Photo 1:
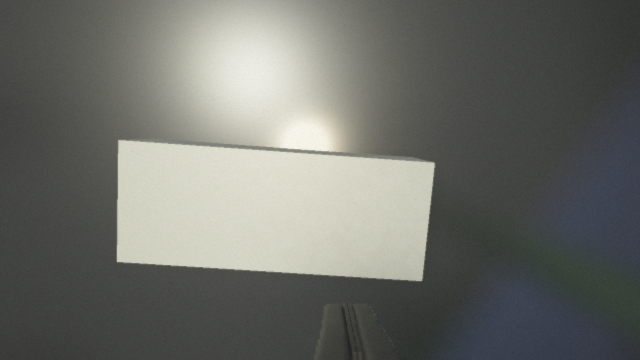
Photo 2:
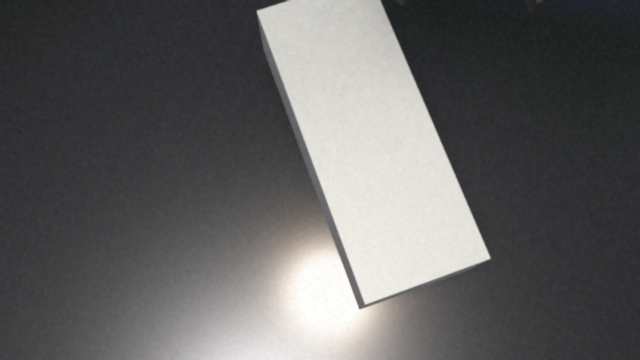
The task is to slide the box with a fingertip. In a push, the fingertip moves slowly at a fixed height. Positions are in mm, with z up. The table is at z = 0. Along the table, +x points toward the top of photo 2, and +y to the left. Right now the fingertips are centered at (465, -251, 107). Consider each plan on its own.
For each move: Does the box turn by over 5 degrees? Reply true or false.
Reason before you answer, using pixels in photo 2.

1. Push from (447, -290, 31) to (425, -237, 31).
Center of mass: (364, 142)
Path: (464, 98) to (361, 139)
The line of the push goes through the center of mass.
That leaves almost no lever to turn it.
Answer: false

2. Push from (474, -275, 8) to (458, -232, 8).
Center of mass: (364, 142)
Path: (424, 69) to (349, 94)
Looking along the push, its line passes 33 mm right of the center of mass.
Pushing on the right turns it counterclockwise.
Answer: true

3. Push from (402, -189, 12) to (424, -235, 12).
Center of mass: (364, 142)
Path: (267, 191) to (356, 151)
The line of the push goes through the center of mass.
That leaves almost no lever to turn it.
Answer: false

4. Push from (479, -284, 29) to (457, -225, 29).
Center of mass: (364, 142)
Path: (448, 42) to (337, 81)
Looking along the push, its line passes 34 mm right of the center of mass.
Pushing on the right turns it counterclockwise.
Answer: true

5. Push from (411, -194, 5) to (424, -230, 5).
Center of mass: (364, 142)
Path: (278, 178) to (346, 154)
Looking along the push, its line passes 1 mm left of the center of mass.
That leaves almost no lever to turn it.
Answer: false
